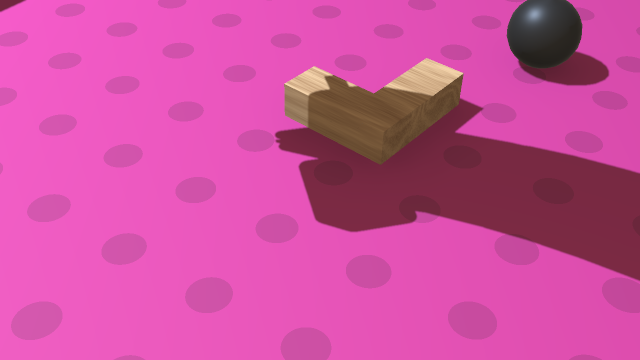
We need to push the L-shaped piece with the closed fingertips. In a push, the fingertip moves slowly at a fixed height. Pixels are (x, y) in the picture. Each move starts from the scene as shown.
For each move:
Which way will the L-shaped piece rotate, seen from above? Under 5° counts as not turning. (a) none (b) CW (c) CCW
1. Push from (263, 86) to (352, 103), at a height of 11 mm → a
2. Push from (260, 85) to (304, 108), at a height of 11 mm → c
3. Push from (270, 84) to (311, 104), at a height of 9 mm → c
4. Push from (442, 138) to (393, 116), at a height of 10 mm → a
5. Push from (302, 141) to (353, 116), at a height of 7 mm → b
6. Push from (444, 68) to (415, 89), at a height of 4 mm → a
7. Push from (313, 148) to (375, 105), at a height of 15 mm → a
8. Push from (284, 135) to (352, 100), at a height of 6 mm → b
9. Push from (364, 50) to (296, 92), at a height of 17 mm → c
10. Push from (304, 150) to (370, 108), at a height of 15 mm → a
